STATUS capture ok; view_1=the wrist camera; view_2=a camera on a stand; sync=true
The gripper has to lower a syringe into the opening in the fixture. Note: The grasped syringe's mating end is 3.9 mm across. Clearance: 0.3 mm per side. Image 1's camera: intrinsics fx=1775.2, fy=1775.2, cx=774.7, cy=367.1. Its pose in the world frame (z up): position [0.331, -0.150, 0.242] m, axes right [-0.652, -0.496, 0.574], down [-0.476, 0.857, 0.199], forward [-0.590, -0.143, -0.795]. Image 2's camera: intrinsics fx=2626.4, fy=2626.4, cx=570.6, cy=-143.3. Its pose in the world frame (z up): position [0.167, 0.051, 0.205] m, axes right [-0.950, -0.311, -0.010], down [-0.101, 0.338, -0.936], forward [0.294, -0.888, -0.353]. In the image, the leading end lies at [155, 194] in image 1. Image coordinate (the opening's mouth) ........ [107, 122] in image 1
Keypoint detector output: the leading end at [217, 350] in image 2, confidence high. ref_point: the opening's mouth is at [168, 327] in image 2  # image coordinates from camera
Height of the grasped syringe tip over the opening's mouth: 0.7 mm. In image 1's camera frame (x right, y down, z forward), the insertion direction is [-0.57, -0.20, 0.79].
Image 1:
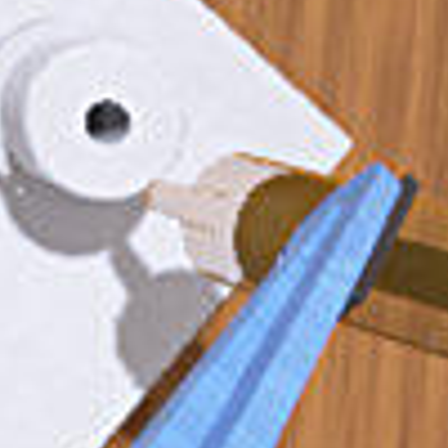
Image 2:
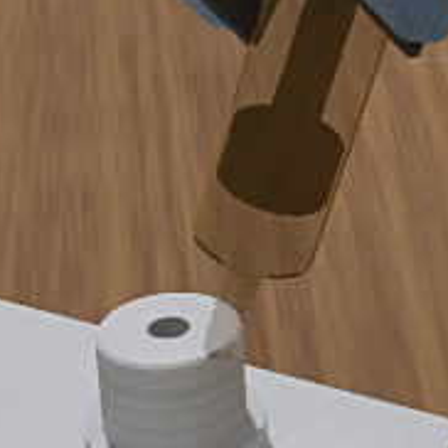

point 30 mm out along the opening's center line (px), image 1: [206, 154]
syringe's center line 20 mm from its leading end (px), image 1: [285, 233]
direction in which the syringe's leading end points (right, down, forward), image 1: [-0.80, -0.23, 0.55]
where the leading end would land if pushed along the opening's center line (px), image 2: [218, 356]
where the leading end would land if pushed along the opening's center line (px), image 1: [153, 194]
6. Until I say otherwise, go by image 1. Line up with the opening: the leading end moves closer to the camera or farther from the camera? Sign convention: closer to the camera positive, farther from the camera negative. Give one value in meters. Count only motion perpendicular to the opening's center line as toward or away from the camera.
+0.0065
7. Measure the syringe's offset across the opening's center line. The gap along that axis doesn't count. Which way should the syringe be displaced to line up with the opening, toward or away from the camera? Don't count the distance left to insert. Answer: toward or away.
toward
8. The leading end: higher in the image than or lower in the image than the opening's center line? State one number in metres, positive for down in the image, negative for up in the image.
+0.0050
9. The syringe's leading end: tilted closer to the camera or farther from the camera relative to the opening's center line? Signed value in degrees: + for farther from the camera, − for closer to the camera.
-19
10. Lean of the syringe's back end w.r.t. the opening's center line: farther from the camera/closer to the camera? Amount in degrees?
19 deg farther
